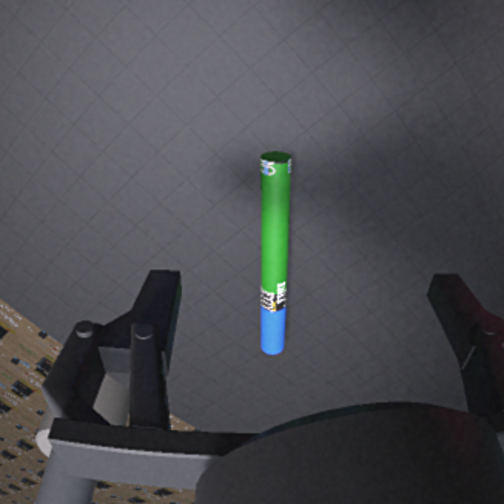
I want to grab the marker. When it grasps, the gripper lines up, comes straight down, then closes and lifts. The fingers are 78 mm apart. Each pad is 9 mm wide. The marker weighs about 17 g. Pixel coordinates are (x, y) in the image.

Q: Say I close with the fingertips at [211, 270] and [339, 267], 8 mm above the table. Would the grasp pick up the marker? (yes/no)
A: yes
